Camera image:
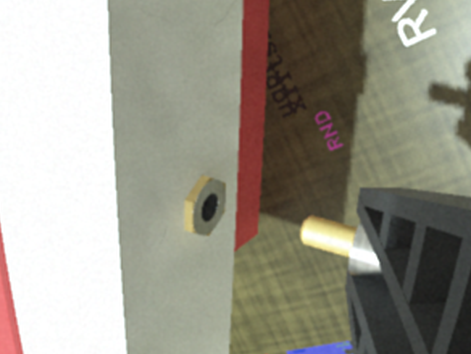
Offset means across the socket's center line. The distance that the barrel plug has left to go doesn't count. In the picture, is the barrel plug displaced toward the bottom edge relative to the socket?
No
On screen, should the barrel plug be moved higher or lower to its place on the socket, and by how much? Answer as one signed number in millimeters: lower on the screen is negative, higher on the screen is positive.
-1.7 mm
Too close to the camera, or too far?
Too far.
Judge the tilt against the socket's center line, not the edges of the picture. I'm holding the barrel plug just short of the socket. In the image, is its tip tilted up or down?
Down
